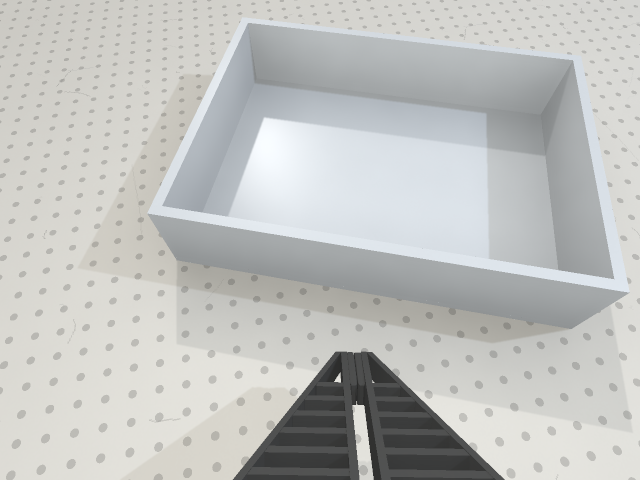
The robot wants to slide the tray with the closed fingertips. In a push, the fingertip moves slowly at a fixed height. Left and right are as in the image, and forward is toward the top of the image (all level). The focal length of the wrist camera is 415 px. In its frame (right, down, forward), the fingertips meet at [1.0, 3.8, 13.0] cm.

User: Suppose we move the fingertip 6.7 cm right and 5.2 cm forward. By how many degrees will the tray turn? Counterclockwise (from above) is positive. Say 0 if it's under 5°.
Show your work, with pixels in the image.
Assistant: The push goes from [353, 361] to [525, 223].
In the image, it goes mostly right.
The center of mass is at [384, 163]. Projected to the push's height, it's at [389, 141].
The push's line passes below the center of mass.
Pushing right, below the center of mass, turns it counterclockwise.
Answer: 19

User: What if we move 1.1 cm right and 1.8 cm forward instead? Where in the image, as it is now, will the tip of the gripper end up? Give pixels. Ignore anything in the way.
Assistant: [385, 306]

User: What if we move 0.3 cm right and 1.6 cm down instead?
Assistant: [359, 373]

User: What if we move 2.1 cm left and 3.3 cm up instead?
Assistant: [276, 327]

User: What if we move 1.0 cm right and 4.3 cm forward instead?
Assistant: [376, 241]

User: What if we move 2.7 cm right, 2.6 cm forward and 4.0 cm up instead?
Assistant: [464, 221]

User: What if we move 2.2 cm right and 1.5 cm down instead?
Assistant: [415, 372]

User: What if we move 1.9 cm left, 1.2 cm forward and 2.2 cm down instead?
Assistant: [297, 343]

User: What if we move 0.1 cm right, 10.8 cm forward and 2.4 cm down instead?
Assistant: [342, 154]
